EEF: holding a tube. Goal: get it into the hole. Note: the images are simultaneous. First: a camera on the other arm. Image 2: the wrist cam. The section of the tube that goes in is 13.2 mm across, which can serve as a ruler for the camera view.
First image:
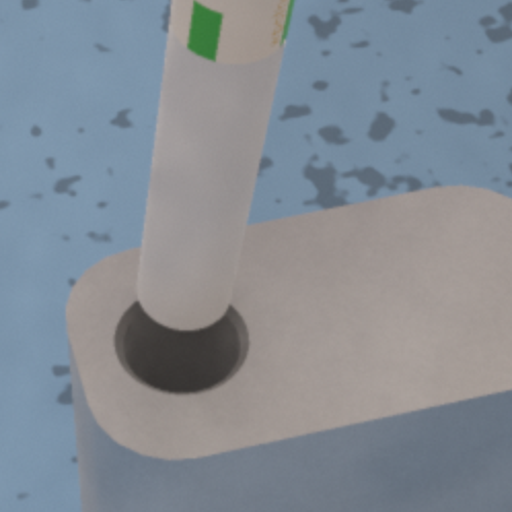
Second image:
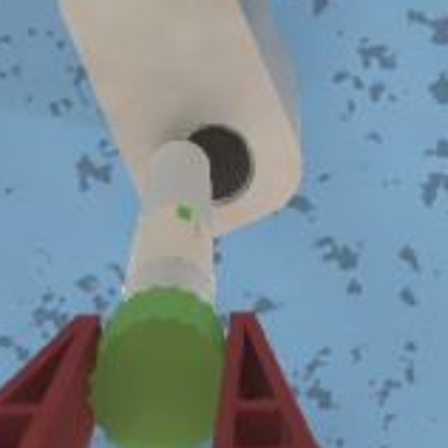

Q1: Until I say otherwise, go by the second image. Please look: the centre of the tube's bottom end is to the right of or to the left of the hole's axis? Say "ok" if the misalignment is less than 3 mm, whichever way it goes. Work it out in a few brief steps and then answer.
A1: Tip at [179, 170], hole at [213, 165]
Gap along the axis ≈ 0.9 mm
Pushed straight in, it lands at [180, 168]
Its miss has a component of 31.5 px to the left
Scale that way ≈ 4.58 px/mm
Offset = 31.5 / 4.58 = 6.9 mm
Answer: left
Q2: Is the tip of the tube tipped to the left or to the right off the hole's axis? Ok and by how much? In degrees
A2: left, 3 degrees
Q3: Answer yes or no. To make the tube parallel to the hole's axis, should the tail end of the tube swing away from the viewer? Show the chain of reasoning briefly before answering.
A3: Tip at [179, 170]
50 mm back along its center line: [173, 238]
If it were straight, that would be at [152, 267]
The difference has a component of 32.3 px toward the viewer
At about 5.79 px/mm, that's 32.3 / 5.79 = 5.6 mm
Its tail end leans asin(5.6 / 50) = 6° that way, so its tip points away from the viewer
Answer: yes
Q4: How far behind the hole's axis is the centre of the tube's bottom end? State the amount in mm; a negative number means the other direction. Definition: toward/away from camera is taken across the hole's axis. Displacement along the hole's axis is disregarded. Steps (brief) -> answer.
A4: The second image: tip at [179, 170], hole at [213, 165]
The first image: tip at [183, 294], hole at [181, 339]
Let g be the gap along the axis, d the offset away from the second image's camera, and s the offset to the right in the second image
s ≈ -6.9 mm
In the second image it looks 2.3 mm out along the axis: 0.32 g + 0.95 d + 0.04 s = 2.3
In the first image it looks 6.3 mm out along the axis: 0.61 g + 0.28 d - 0.74 s = 6.3
Solving: g = 0.8 mm, d = 2.4 mm
Answer: 2.4
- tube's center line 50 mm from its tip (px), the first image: [225, 46]
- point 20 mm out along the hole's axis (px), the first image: [182, 243]
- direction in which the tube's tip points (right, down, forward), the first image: [-0.04, 0.57, 0.82]
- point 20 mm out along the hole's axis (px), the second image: [207, 198]
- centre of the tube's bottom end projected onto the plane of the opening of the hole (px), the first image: [183, 298]
